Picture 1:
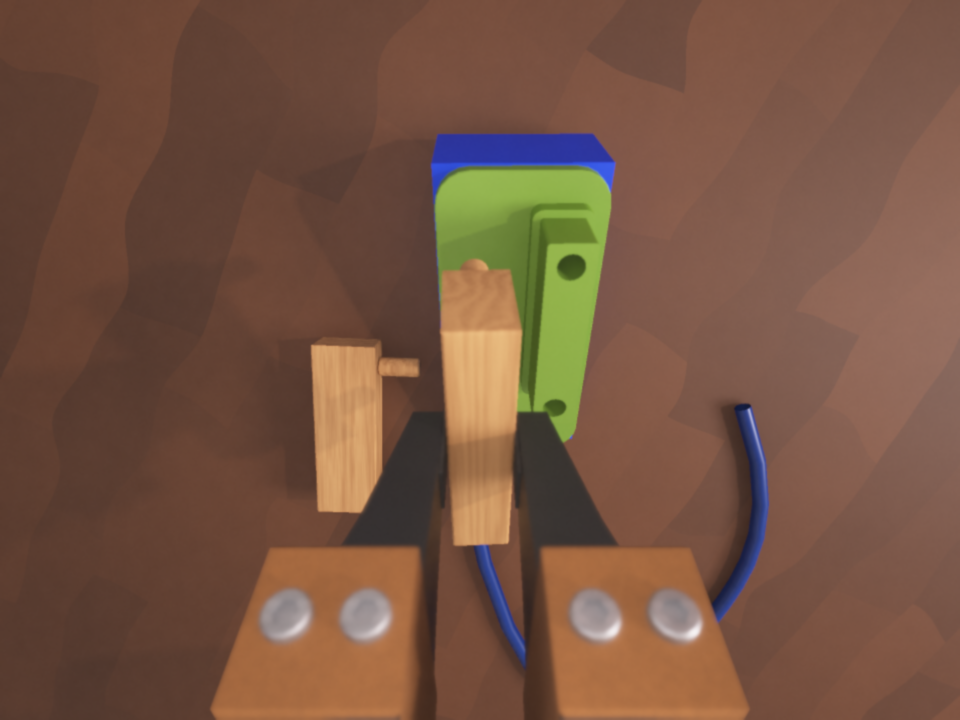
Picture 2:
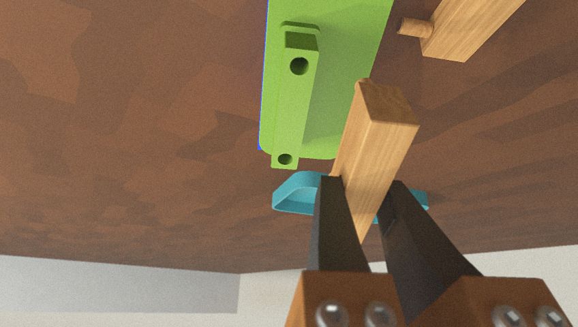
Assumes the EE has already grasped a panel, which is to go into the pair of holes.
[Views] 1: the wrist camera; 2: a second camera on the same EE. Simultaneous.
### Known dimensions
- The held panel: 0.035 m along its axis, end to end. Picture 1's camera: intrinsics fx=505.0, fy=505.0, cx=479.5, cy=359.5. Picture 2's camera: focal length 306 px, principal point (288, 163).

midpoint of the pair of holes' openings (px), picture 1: (562, 345)
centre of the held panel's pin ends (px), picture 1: (474, 350)
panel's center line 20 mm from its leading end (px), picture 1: (477, 406)
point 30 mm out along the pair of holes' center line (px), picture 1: (582, 428)
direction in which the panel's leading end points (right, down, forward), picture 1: [-0.04, -0.62, 0.78]
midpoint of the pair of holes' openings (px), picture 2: (291, 118)
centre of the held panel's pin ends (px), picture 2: (347, 135)
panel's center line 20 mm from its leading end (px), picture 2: (354, 170)
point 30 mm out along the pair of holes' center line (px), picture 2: (293, 172)
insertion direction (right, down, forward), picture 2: [-0.01, -0.69, 0.73]
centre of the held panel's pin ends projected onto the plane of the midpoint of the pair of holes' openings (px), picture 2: (345, 128)
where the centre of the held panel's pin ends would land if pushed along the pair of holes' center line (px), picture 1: (474, 338)

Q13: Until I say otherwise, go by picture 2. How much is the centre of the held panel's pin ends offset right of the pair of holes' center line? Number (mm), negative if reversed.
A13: 21

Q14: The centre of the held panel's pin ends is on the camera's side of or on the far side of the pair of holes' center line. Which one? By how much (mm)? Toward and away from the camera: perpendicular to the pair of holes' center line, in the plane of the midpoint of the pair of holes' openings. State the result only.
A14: 9 mm to the far side

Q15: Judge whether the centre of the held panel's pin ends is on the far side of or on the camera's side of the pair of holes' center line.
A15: far side

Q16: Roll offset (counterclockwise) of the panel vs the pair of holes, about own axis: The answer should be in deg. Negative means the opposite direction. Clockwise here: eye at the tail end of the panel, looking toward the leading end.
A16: 0

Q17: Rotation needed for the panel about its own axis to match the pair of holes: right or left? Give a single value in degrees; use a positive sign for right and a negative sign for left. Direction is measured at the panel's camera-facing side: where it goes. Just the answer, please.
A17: 0

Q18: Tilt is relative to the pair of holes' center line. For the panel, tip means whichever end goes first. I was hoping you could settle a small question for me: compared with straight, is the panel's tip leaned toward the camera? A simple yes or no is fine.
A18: No

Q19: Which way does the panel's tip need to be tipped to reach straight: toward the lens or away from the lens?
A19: Toward the lens, by 2°.
